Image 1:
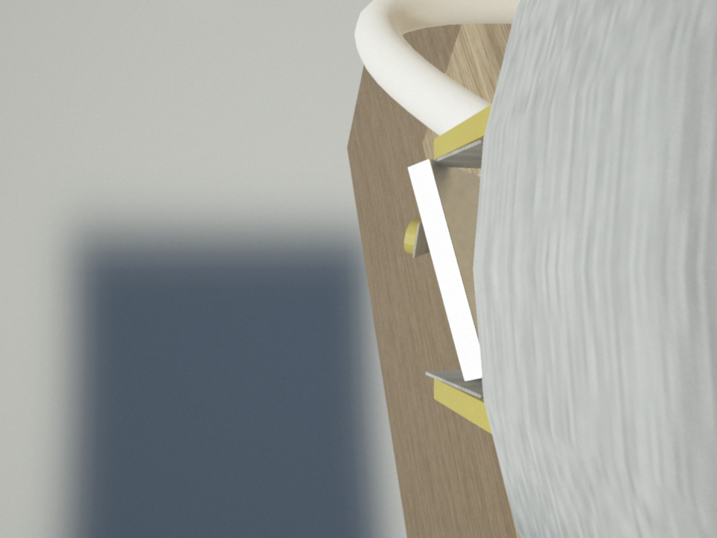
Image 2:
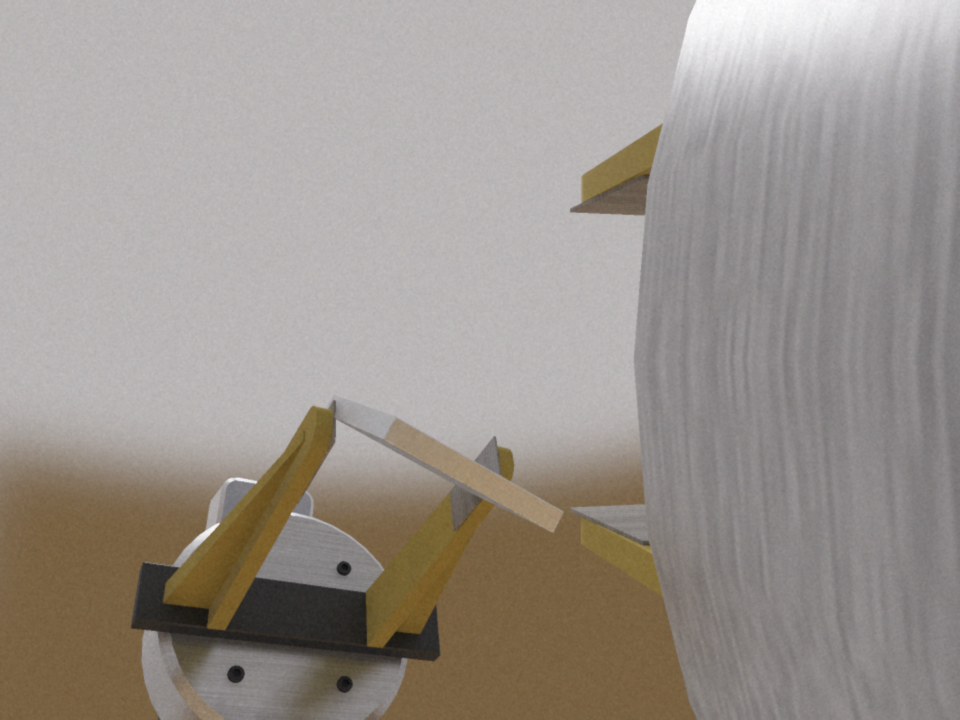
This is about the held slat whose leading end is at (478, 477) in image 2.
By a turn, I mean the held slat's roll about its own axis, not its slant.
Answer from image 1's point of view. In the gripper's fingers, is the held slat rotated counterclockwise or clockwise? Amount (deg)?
counterclockwise, 16 deg
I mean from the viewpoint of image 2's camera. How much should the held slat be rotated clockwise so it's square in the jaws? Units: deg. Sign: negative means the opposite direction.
-16
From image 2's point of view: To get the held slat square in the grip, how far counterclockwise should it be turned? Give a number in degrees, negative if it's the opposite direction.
+16
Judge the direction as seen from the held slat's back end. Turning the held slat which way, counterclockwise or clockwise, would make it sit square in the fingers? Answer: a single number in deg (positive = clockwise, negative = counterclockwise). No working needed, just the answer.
+16
